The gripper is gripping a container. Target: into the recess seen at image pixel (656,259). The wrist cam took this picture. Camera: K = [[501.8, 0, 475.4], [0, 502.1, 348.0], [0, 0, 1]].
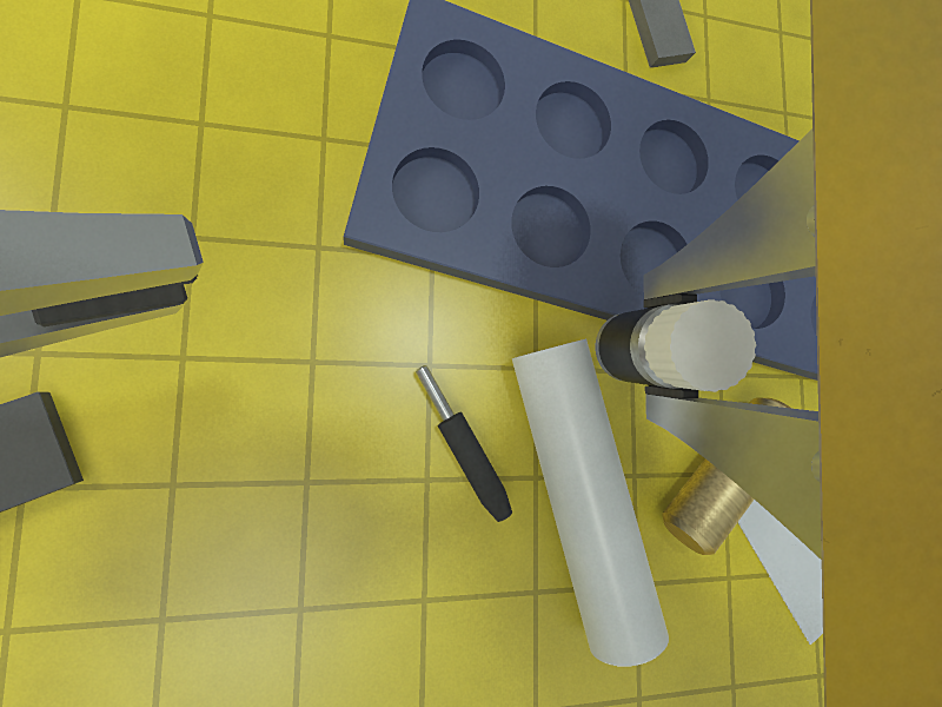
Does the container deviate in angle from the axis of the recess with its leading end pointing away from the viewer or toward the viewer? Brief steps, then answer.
If it were straight, the container would be seen about 30° from end-on
It's seen about 23° from end-on
Its tail end leans 30 - 23 = 7° toward the viewer, so its leading end points away from the viewer
Answer: away
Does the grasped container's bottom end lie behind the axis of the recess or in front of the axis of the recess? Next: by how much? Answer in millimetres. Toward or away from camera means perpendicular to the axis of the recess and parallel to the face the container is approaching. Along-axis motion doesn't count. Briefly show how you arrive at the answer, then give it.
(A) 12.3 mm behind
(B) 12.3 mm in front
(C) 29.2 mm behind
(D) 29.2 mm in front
Leading end at (625, 347), recess at (656, 259)
Gap along the axis ≈ 11.7 mm
Pushed straight in, it lands at (607, 351)
Its miss has a component of 78.2 px toward the viewer
Scale that way ≈ 2.68 px/mm
Offset = 78.2 / 2.68 = 29.2 mm
Answer: D
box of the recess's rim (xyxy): [620, 221, 692, 299]
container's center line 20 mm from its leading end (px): (657, 346)
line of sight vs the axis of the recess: 36 degrees
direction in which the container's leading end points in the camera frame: [-0.12, 0.00, 0.99]
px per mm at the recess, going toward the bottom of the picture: 2.9
